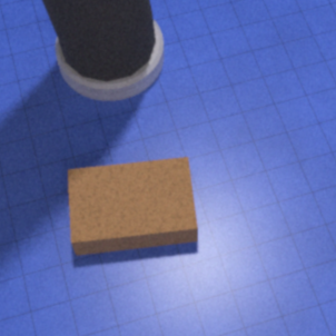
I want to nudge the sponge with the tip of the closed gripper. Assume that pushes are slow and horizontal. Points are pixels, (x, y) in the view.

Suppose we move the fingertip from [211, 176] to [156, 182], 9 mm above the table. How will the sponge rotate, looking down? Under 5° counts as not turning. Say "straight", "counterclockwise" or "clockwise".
counterclockwise
